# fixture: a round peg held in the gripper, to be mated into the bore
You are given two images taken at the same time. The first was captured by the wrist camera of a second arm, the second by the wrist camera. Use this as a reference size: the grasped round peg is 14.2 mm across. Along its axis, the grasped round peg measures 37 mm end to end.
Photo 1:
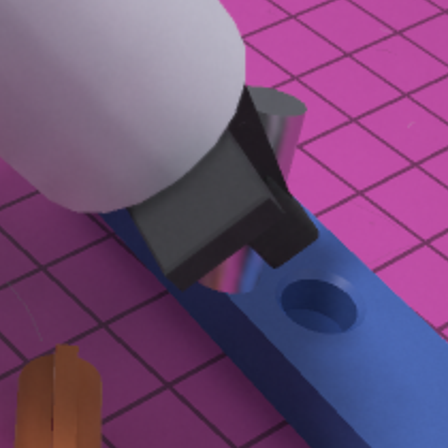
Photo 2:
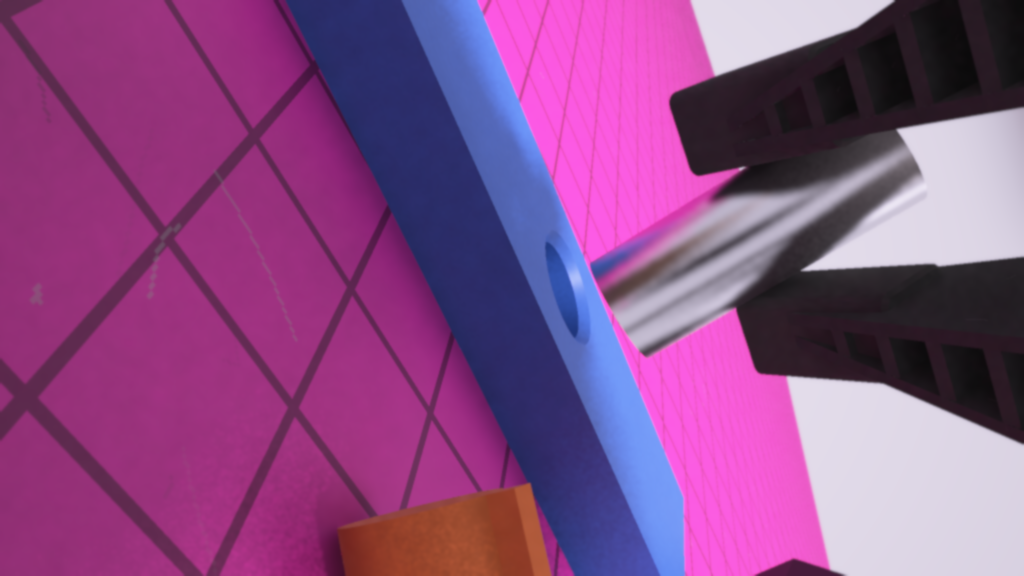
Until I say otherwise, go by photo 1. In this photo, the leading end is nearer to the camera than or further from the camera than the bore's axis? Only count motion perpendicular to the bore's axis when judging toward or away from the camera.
Nearer
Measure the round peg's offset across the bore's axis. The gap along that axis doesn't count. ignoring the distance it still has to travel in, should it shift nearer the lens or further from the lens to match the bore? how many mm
further from the lens, 14.9 mm
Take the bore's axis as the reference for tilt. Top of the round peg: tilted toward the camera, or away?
Away
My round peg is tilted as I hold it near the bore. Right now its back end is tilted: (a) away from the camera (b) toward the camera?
a
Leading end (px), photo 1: (222, 275)
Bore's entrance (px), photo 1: (320, 300)
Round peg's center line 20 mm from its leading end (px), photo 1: (247, 183)
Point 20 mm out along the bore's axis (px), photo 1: (345, 229)
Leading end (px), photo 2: (619, 310)
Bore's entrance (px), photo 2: (568, 287)
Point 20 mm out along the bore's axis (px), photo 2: (691, 250)
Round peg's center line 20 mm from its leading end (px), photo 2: (760, 226)
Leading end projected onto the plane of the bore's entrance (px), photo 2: (532, 334)
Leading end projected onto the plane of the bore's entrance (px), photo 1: (210, 318)
